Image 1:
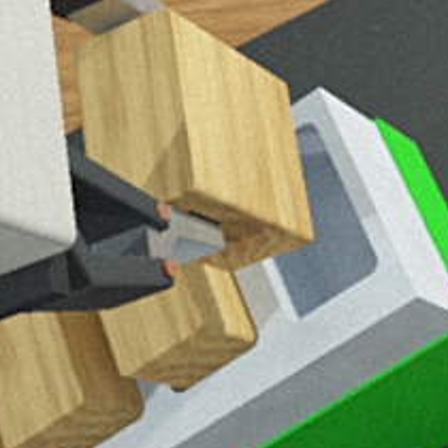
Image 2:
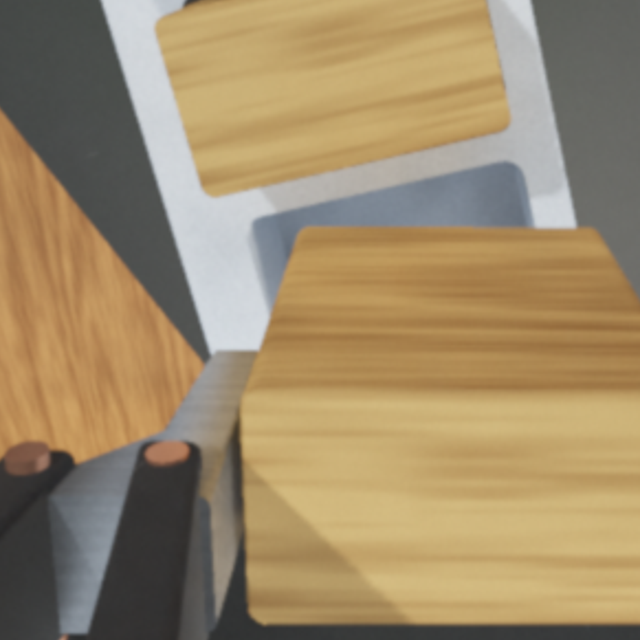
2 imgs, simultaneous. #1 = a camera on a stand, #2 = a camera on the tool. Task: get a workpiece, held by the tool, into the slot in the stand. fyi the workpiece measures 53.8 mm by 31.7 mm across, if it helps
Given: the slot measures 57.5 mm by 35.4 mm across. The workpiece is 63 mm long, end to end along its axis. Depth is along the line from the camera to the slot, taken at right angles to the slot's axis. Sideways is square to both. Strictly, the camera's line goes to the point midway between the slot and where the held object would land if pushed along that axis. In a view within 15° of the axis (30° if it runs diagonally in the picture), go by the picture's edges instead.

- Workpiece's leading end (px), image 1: (254, 176)
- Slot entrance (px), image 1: (301, 219)
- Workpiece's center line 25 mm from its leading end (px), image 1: (210, 153)
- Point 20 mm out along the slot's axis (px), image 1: (269, 204)
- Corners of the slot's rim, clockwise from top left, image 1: (226, 175), (312, 117), (382, 267), (289, 325)
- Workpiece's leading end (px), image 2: (447, 310)
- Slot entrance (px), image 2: (400, 270)
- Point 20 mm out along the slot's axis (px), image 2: (399, 307)
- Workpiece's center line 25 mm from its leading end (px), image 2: (454, 371)
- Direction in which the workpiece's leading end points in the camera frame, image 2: [0.00, -0.25, 0.97]
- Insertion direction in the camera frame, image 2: [0.00, -0.25, 0.97]
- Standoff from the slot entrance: 24.2 mm
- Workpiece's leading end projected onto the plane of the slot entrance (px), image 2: (443, 265)
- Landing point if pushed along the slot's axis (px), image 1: (293, 195)
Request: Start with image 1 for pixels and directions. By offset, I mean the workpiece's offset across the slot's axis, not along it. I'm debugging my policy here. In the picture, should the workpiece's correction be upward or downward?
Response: Downward
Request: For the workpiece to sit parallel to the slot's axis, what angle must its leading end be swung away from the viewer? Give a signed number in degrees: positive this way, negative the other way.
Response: 0.0
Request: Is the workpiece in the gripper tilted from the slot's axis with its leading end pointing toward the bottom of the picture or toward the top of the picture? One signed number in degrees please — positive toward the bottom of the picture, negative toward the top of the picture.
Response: 0.0
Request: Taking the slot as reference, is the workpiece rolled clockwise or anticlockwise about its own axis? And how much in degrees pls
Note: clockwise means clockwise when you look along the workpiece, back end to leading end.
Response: 13.5 deg clockwise
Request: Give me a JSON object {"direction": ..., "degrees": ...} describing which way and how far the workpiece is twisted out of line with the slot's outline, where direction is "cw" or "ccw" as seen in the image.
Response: {"direction": "cw", "degrees": 13.5}
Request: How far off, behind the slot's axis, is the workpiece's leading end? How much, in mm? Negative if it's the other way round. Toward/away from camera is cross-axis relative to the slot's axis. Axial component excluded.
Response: +6.6
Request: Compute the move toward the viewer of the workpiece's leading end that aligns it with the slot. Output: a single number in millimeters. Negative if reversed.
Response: +6.6
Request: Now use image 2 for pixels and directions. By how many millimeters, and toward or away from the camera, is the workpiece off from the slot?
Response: 0.7 mm toward the camera.
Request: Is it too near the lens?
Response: Yes
